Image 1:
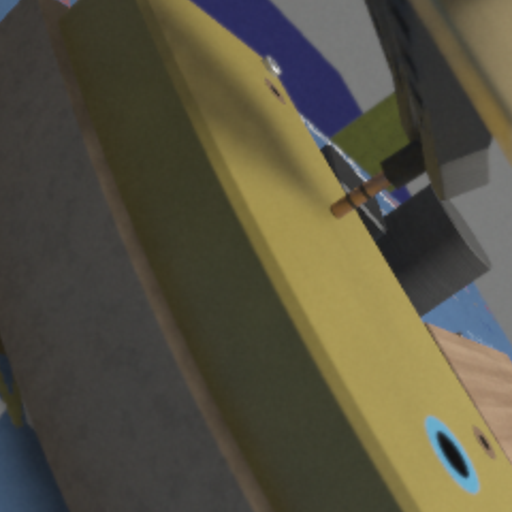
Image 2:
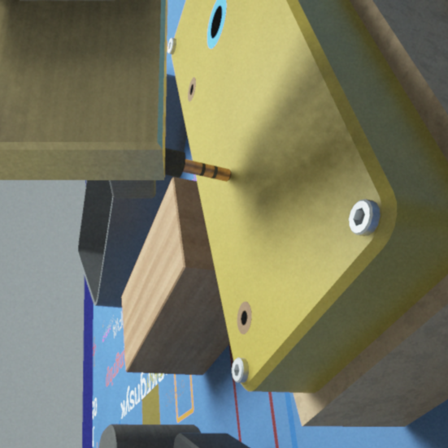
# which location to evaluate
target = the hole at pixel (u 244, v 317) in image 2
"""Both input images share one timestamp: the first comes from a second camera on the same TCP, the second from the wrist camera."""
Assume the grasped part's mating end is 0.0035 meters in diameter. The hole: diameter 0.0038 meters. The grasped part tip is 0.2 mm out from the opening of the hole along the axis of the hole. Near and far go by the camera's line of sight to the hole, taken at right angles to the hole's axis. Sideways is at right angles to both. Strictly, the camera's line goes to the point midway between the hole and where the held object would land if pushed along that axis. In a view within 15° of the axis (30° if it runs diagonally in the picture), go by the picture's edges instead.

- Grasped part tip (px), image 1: (333, 213)
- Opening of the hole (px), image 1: (275, 91)
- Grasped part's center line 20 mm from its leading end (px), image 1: (414, 159)
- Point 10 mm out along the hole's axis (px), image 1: (307, 65)
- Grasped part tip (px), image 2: (229, 175)
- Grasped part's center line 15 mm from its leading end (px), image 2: (177, 164)
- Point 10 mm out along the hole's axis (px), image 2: (206, 314)
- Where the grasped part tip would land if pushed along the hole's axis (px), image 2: (230, 175)
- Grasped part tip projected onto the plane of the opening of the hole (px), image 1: (332, 213)
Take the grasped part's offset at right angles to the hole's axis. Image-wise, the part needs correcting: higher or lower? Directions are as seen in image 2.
Lower
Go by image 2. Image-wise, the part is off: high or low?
High
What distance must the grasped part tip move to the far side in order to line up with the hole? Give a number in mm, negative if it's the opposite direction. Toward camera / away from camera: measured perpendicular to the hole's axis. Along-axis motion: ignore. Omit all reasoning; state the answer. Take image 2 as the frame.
-22
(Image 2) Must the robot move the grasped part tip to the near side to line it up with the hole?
Yes
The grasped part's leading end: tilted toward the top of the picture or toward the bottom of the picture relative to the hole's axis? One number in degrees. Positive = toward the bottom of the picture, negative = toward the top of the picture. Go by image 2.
+3
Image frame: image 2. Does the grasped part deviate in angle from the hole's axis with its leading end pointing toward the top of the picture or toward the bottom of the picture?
Down
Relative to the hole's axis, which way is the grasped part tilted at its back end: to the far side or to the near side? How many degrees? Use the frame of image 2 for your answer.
Far side, 2°
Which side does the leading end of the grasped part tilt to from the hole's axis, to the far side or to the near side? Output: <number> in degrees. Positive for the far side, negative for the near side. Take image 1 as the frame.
+2
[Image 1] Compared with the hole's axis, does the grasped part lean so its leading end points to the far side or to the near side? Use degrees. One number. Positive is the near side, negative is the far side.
-2
